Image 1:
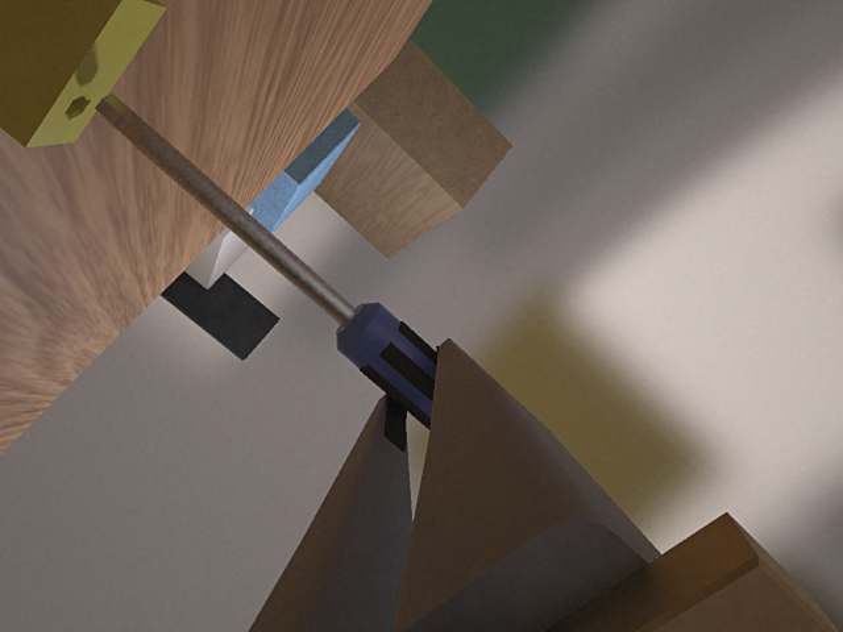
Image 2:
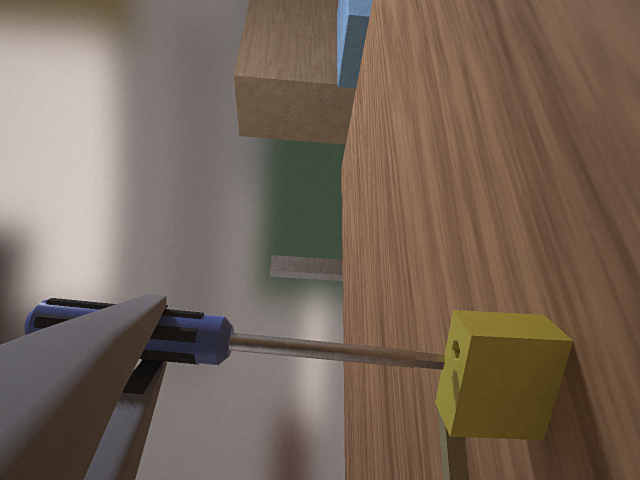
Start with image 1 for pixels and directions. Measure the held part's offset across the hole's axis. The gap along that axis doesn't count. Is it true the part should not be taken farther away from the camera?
No
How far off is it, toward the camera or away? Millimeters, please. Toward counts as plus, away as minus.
+1.7 mm
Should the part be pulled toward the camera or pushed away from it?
pushed
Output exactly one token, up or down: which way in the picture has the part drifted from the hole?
up
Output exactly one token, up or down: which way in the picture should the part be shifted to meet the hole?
down
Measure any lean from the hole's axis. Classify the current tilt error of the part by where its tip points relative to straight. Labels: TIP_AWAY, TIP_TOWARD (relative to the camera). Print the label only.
TIP_TOWARD
